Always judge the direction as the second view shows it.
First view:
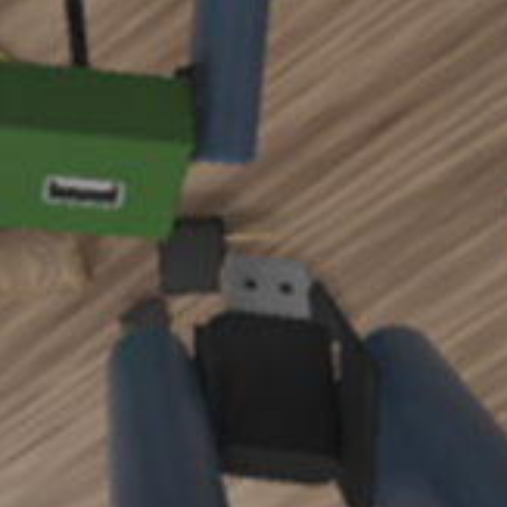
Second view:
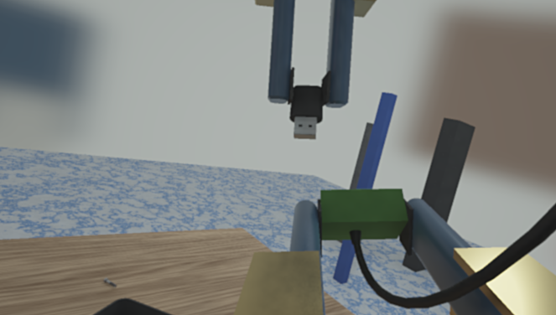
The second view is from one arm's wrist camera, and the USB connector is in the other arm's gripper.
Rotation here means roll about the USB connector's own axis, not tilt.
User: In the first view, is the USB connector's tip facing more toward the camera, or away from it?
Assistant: Away
